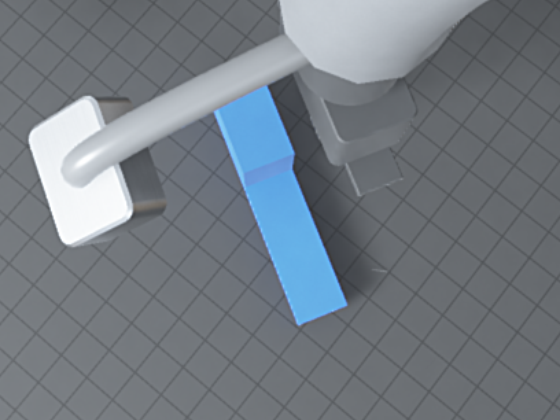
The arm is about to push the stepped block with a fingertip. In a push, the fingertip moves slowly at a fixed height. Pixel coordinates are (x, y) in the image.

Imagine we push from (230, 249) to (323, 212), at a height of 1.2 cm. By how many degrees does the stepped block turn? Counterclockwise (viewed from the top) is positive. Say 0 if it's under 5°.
35
